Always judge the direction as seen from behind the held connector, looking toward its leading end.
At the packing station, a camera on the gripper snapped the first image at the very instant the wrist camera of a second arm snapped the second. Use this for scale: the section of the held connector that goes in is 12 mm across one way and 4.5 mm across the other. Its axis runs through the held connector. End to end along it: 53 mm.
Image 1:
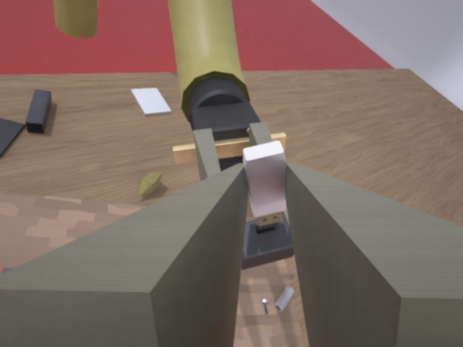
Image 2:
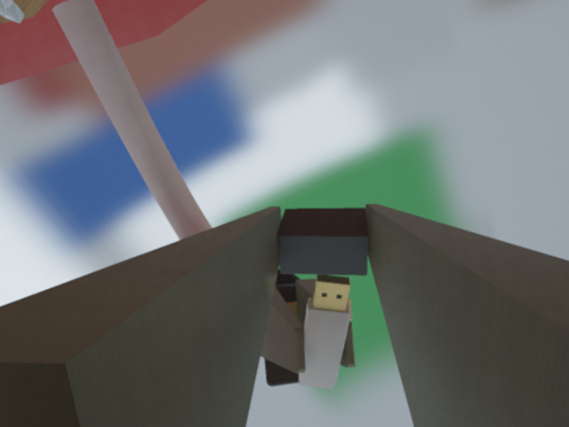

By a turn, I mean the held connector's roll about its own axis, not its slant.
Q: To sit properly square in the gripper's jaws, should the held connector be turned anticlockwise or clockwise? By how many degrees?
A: clockwise, 13°
